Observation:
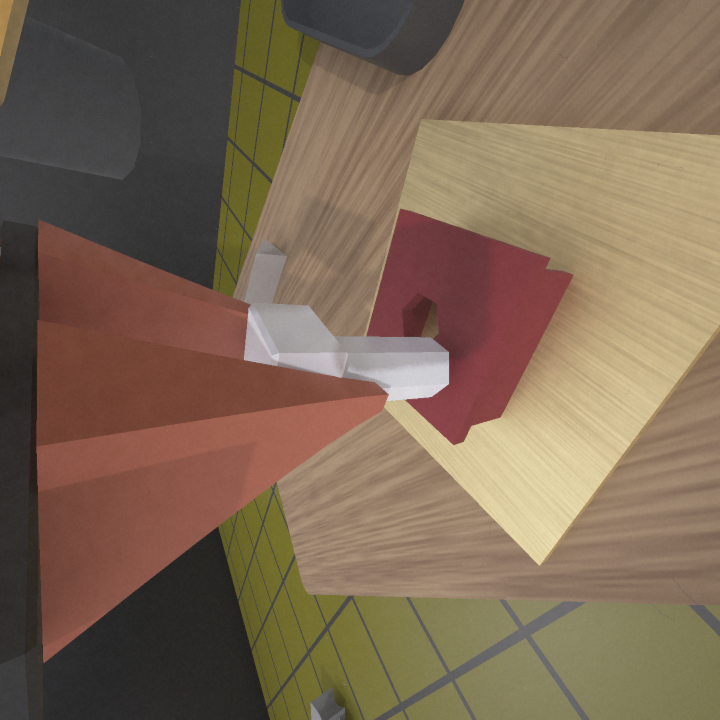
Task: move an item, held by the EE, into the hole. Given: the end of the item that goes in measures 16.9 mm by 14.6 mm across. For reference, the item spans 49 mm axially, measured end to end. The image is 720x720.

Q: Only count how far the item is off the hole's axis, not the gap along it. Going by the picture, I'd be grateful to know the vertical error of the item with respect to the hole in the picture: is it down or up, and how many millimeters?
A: Down, 13.8 mm
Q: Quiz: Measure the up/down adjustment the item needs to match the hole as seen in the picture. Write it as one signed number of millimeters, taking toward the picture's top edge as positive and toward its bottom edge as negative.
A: +13.8 mm
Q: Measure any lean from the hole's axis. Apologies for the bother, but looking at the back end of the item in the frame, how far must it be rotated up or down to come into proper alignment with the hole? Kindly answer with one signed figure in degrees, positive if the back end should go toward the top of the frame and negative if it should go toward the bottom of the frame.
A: -3°
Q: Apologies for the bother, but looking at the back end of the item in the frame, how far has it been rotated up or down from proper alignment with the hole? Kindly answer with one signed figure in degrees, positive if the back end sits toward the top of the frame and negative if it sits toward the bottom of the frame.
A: +3°
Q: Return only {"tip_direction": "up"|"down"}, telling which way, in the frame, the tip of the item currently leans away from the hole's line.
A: {"tip_direction": "down"}
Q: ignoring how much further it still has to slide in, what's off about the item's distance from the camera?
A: it's too close
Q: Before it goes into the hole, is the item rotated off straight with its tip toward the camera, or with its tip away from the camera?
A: It's rotated with its tip toward the camera.
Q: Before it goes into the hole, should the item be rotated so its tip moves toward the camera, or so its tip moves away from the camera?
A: It should be rotated so its tip moves away from the camera.
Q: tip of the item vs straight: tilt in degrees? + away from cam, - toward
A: -6°
